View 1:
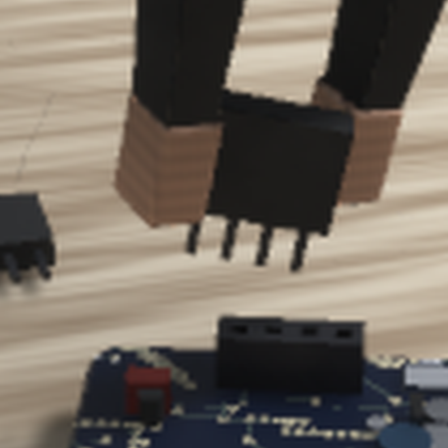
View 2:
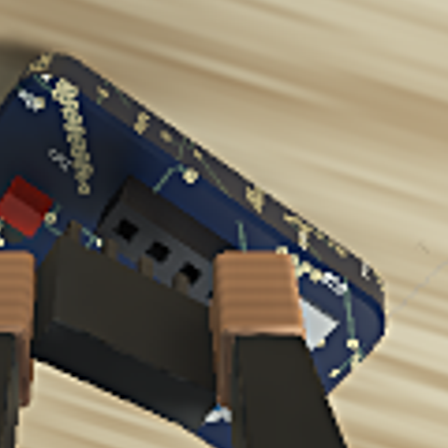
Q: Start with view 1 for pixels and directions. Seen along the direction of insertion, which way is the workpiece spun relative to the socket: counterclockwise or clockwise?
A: It's spun counterclockwise.
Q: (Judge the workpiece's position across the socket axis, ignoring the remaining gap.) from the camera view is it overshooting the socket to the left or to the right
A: to the left
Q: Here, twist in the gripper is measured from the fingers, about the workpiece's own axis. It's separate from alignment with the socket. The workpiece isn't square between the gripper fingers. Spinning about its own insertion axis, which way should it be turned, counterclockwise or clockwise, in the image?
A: counterclockwise
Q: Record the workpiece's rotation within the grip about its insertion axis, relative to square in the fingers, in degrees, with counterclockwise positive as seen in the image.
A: -30°
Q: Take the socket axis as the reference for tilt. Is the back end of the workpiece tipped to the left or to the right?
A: right
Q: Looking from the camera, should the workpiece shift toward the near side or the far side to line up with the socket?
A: Near side
